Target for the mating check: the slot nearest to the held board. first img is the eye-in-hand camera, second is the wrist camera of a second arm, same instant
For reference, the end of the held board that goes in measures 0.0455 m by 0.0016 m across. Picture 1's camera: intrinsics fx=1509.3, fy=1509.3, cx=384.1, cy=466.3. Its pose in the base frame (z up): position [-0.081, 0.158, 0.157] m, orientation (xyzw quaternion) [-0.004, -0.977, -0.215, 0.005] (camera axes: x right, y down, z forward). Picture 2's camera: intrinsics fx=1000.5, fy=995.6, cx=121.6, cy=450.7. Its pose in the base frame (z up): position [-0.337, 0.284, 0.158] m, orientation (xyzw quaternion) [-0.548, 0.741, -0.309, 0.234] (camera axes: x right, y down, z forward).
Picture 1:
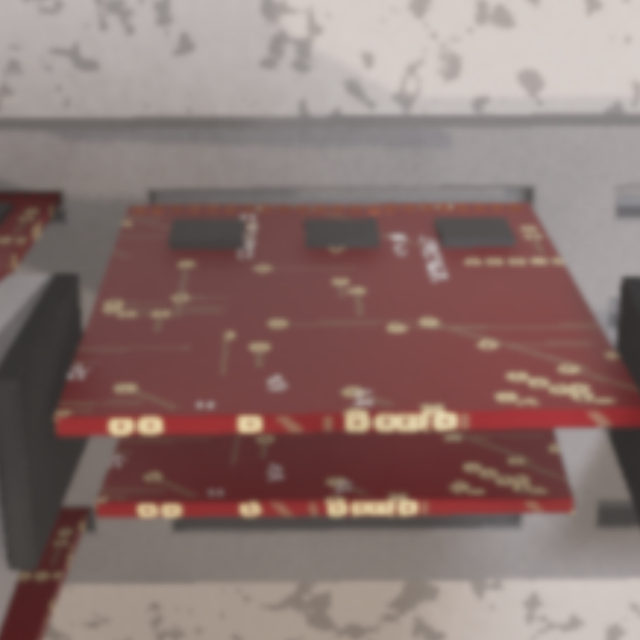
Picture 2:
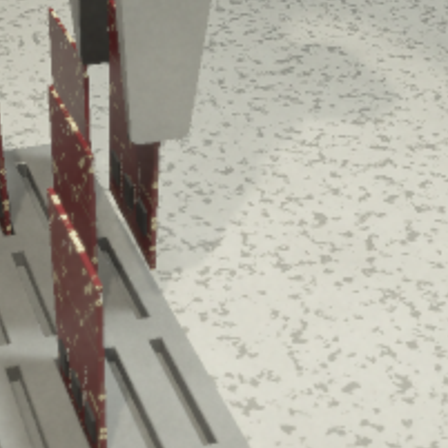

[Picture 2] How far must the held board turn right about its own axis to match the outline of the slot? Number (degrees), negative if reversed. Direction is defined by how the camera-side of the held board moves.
1
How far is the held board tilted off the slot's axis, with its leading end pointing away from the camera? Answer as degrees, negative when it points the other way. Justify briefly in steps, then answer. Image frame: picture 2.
If it were straight, the held board would be seen about 58° from end-on
It's seen about 55° from end-on
Its tail end leans 58 - 55 = 3° towards the camera, so its leading end points away from the camera
Answer: 3
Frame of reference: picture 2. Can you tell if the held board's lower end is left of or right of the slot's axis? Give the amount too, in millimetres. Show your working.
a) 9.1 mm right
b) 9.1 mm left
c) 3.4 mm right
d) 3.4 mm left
Leading end at (131, 228), slot at (121, 275)
Gap along the axis ≈ 16.3 mm
Pushed straight in, it lands at (131, 271)
Its miss has a component of 10.4 px right
Scale that way ≈ 3.09 px/mm
Offset = 10.4 / 3.09 = 3.4 mm
Answer: c
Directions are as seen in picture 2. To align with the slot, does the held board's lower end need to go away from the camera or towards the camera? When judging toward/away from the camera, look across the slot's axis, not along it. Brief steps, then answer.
Picture 2: leading end at (131, 228), slot at (121, 275)
Picture 1: leading end at (330, 210), slot at (340, 205)
Let g be the gap along the axis, d the offset away from picture 2's camera, and s the offset to the right in picture 2
s ≈ 3.4 mm
In picture 2 it looks 14.6 mm out along the axis: 0.83 g + 0.56 d = 14.6
In picture 1 it looks -1.1 mm across the axis (right is positive): -0.98 d + 0.22 s = -1.1
Solving: g = 16.3 mm, d = 1.9 mm
Answer: Towards
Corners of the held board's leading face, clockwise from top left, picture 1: (132, 204), (526, 201), (525, 215), (132, 218)
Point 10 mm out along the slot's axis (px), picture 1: (339, 227)
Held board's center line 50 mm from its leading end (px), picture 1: (348, 367)
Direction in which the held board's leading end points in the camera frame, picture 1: [-0.06, -0.42, 0.91]
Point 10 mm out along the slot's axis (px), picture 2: (120, 248)
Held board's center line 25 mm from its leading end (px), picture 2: (132, 156)
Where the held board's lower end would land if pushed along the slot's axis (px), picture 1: (333, 175)
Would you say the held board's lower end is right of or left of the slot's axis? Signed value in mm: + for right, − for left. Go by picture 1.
-0.9
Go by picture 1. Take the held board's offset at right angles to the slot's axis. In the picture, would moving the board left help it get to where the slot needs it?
No
